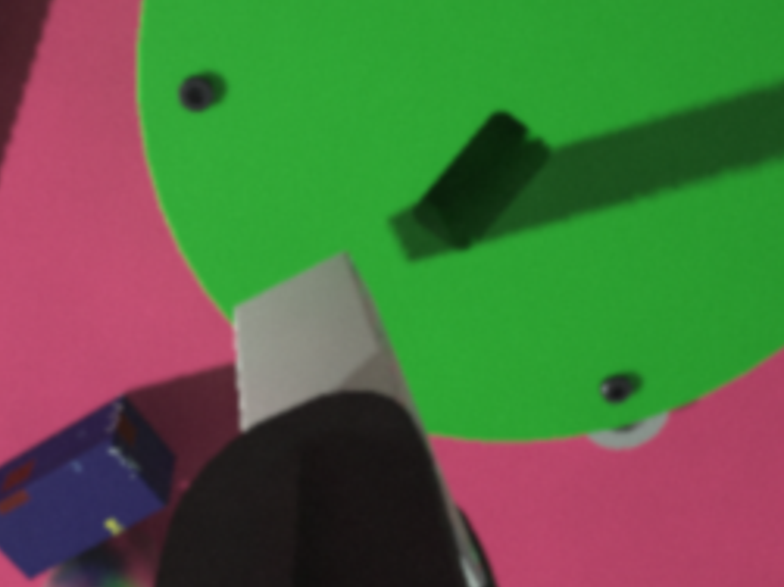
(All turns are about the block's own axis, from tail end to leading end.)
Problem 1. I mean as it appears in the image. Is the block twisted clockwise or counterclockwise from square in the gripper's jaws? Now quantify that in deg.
0°

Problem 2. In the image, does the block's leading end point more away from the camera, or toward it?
away
